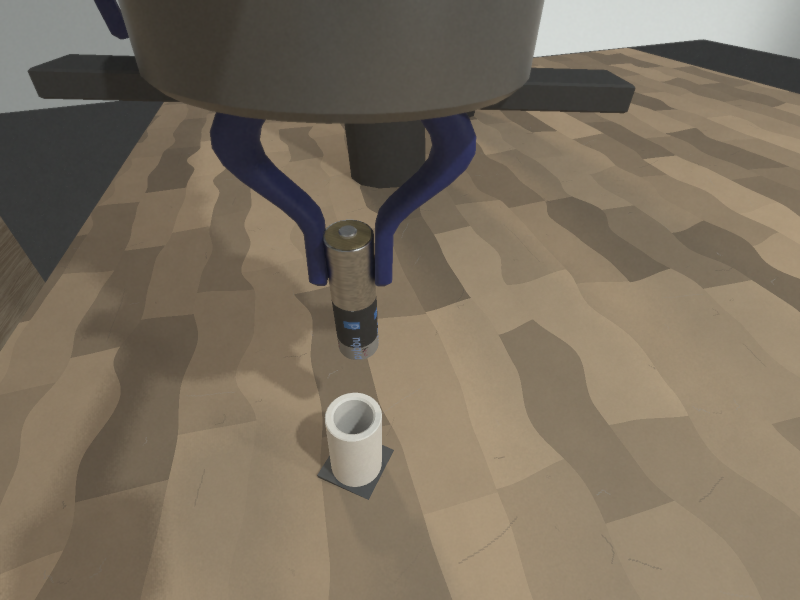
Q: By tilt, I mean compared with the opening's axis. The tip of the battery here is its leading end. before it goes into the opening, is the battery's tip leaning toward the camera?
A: no
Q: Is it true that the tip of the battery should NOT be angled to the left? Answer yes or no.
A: no
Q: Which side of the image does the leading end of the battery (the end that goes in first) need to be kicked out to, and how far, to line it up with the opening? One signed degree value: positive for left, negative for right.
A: 2°
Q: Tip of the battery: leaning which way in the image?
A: Right
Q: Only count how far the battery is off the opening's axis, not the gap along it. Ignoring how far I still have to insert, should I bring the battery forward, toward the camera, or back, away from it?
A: I should bring it forward.
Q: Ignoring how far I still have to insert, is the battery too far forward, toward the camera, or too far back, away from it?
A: It's too far back.
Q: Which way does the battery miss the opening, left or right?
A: right
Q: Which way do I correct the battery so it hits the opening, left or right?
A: left
